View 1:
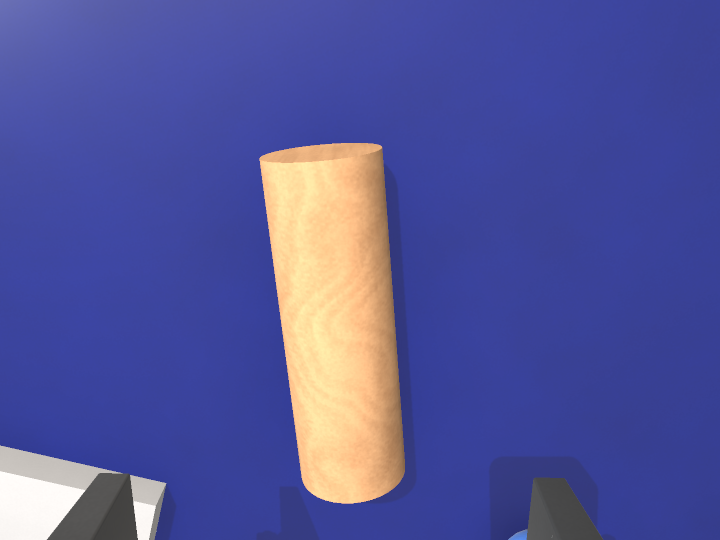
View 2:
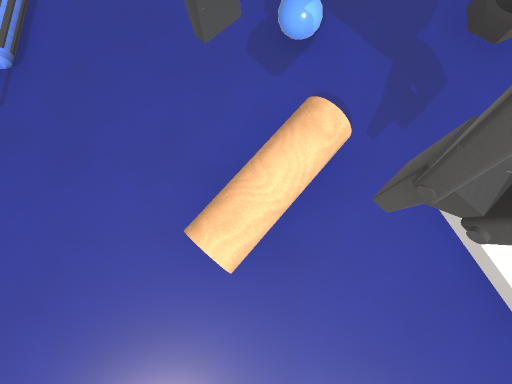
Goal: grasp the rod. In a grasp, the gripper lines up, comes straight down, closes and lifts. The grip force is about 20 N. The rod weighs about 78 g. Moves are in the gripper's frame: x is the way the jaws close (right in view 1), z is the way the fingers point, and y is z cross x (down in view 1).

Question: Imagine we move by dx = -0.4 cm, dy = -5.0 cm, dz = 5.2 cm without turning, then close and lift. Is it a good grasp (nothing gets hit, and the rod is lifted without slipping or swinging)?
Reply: No

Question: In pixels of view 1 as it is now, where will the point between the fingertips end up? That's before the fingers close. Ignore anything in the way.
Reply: (324, 238)

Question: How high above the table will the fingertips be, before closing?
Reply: 4.6 cm
